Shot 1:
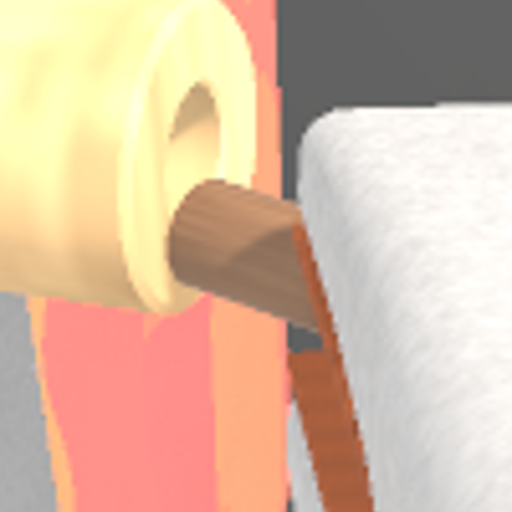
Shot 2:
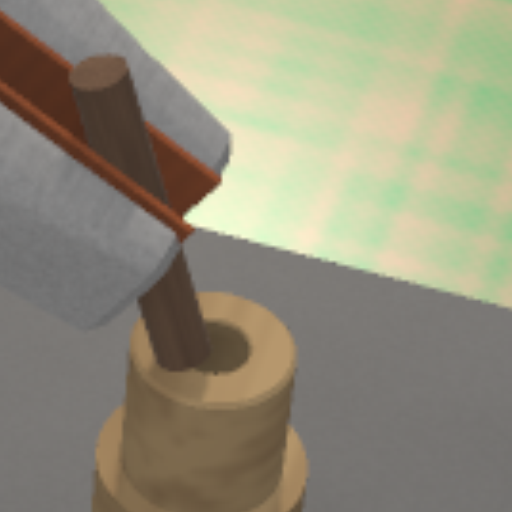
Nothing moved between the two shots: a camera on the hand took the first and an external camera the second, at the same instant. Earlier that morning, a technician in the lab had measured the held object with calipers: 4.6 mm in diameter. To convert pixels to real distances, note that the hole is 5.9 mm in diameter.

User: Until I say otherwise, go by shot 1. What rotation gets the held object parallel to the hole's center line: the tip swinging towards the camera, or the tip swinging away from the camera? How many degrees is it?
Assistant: towards, 16°
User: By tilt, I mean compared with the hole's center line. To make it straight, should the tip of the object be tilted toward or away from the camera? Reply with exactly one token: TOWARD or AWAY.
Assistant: TOWARD
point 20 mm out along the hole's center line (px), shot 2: (232, 163)
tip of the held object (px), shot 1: (204, 232)
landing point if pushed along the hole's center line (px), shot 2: (182, 360)
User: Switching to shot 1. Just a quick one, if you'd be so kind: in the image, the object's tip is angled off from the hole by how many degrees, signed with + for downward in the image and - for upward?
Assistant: -9°
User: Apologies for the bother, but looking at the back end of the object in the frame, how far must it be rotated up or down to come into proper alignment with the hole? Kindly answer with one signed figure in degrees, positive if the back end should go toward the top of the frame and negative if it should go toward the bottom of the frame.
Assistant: +9°
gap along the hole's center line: 0.9 mm
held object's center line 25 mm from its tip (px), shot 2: (108, 105)
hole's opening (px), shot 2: (213, 346)
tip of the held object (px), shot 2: (183, 352)
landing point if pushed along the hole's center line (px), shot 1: (185, 230)
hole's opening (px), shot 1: (197, 157)
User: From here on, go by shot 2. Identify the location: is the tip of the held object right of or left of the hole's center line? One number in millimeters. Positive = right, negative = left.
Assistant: -2.3
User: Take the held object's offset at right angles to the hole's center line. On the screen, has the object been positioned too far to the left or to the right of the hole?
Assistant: It has been positioned too far to the left.
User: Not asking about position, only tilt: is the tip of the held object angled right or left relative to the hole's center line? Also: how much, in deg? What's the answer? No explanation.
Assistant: right, 17°
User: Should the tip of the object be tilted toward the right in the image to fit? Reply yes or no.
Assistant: no
